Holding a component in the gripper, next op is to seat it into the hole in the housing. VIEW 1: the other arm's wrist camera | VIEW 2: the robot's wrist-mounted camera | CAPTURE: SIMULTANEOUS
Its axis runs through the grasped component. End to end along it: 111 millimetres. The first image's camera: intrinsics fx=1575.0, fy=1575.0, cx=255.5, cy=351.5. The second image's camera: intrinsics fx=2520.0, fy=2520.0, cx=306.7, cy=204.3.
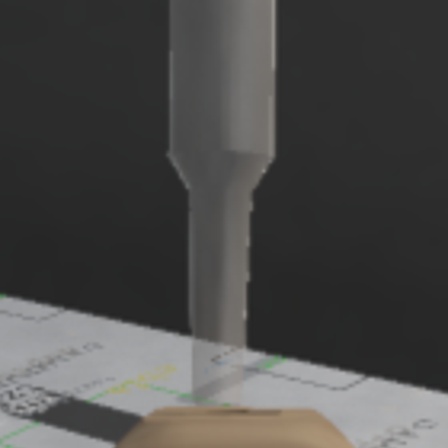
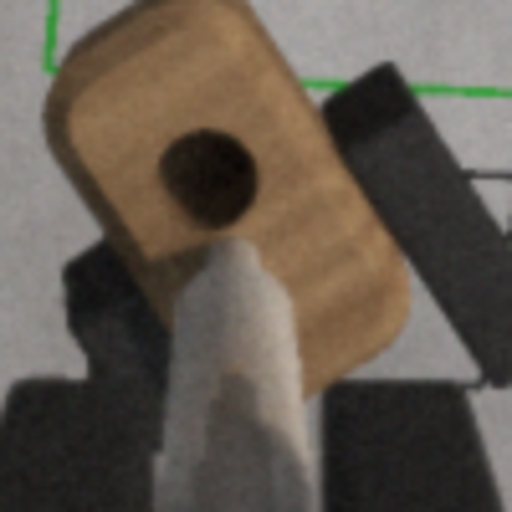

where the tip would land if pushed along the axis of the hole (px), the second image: [233, 258]
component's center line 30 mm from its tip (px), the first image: [222, 61]
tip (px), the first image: [216, 403]
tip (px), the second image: [233, 260]
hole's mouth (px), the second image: [206, 180]
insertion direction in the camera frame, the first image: [-0.01, 1.00, 0.00]
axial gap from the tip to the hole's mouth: 1 mm
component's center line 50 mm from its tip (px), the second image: [235, 422]
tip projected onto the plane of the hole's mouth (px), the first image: [216, 415]
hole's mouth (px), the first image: [236, 412]
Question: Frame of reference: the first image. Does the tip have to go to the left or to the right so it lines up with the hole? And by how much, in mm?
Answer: right, 2 mm
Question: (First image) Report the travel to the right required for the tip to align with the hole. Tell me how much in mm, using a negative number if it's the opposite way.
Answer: 2
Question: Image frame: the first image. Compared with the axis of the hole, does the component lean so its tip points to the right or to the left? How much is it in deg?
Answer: 0 degrees
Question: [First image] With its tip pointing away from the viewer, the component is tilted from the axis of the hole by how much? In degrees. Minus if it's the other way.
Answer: 0
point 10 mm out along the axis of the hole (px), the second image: [205, 203]
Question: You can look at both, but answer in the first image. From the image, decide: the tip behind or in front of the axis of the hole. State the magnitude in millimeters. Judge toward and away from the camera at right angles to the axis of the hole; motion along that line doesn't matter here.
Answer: in front, 7 mm
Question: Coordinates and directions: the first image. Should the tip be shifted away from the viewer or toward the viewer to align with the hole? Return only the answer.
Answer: away
